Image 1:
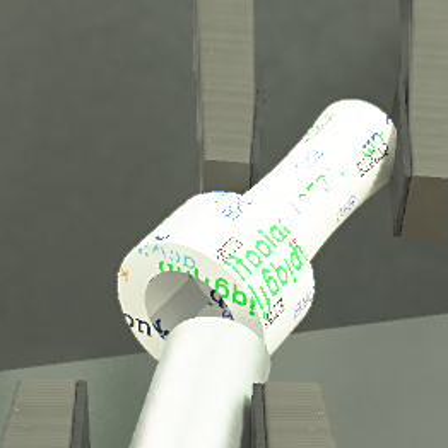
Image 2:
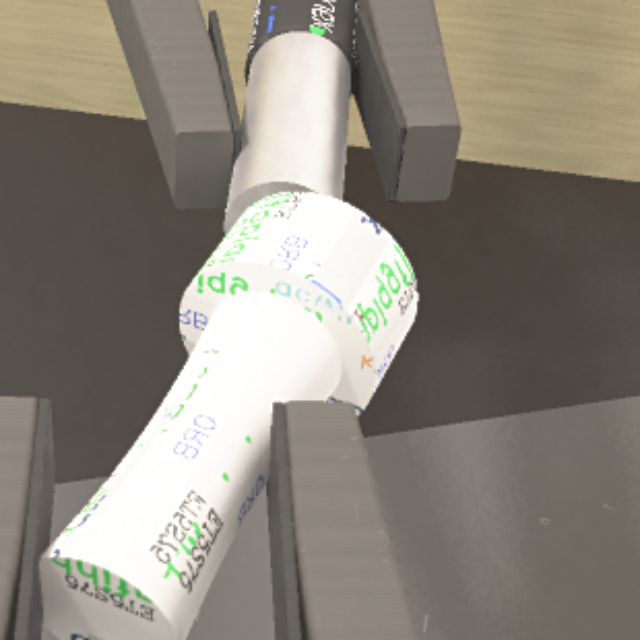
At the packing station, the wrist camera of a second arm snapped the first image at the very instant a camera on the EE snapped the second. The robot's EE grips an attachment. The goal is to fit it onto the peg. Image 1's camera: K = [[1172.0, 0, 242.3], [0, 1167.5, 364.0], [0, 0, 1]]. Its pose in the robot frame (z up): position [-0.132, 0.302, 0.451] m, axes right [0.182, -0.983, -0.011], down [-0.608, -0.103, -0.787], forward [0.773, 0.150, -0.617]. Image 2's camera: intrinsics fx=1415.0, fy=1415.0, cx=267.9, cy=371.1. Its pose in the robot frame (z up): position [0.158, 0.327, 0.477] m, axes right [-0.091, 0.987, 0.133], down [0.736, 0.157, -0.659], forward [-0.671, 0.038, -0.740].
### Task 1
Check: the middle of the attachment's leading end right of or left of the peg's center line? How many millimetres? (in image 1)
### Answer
left, 6.1 mm
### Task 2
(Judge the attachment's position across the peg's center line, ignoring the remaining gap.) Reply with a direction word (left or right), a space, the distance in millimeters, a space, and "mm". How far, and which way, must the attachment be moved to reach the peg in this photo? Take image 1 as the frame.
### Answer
right 6.1 mm
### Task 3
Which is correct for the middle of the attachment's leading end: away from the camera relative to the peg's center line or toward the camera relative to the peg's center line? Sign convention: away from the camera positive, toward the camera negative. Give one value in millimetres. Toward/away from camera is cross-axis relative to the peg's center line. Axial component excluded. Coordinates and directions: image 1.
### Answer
1.7
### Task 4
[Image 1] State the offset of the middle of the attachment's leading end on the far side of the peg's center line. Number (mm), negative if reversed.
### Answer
1.7
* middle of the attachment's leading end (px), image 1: (189,316)
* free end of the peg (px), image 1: (217,358)
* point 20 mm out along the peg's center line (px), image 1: (240,278)
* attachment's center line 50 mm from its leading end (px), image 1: (328,175)
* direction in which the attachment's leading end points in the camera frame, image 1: [-0.49, 0.56, -0.67]
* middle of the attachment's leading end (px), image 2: (322,276)
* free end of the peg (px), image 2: (282,229)
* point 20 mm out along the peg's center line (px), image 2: (271,321)
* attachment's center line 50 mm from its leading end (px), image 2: (157,531)
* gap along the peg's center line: 9.0 mm
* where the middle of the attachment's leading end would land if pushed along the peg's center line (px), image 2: (325,236)
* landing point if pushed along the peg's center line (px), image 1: (177,354)
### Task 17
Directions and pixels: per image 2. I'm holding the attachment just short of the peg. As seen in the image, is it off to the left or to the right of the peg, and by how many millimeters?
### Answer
To the right, 6.3 mm
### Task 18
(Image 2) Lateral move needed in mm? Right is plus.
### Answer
-6.3 mm
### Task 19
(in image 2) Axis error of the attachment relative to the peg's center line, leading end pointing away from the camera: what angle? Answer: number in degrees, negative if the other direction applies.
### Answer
-1.4
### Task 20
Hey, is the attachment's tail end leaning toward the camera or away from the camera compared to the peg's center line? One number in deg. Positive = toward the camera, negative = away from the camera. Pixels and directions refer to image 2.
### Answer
-1.4
